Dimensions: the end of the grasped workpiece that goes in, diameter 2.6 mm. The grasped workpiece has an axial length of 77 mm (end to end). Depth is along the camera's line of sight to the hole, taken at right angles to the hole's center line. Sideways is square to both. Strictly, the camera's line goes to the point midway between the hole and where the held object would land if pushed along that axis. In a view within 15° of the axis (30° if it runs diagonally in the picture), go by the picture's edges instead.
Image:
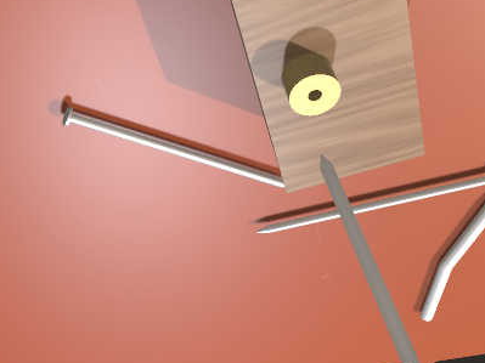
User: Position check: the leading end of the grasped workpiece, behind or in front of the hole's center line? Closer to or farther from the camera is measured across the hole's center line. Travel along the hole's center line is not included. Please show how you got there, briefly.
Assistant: Leading end at [321, 155], hole at [314, 95]
Gap along the axis ≈ 21.7 mm
Pushed straight in, it lands at [298, 93]
Its miss has a component of 7.8 px toward the viewer
Scale that way ≈ 3.4 px/mm
Offset = 7.8 / 3.4 = 2.3 mm
Final answer: In front

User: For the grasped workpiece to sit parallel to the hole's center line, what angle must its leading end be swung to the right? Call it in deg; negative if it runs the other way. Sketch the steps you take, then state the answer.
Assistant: Leading end at [321, 155]
50 mm back along its center line: [404, 349]
If it were straight, that would be at [393, 351]
The difference has a component of 11.4 px to the right
At about 6.46 px/mm, that's 11.4 / 6.46 = 1.8 mm
Its rear end leans asin(1.8 / 50) = 2° that way, so its leading end points to the left
Final answer: 2

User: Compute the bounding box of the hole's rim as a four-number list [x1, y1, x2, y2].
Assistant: [307, 89, 321, 101]

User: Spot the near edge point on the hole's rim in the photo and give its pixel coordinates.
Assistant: [313, 90]

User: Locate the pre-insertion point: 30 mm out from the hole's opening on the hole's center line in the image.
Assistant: [349, 183]

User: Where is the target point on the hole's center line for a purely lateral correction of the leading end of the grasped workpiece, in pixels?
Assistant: [339, 157]
